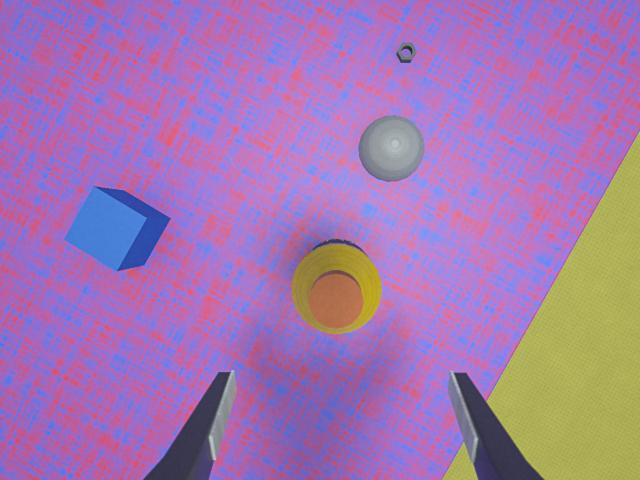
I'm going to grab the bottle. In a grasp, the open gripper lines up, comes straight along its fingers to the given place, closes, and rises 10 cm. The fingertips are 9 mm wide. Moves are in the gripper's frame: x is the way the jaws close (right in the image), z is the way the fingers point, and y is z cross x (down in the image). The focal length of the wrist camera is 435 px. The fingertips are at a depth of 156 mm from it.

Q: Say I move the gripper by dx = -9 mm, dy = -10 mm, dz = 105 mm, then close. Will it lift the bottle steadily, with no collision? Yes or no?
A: No

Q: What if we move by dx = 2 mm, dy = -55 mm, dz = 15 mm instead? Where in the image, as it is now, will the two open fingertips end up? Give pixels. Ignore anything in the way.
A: (235, 224) and (459, 221)

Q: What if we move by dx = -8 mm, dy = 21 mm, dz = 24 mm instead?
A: (235, 379) and (412, 380)
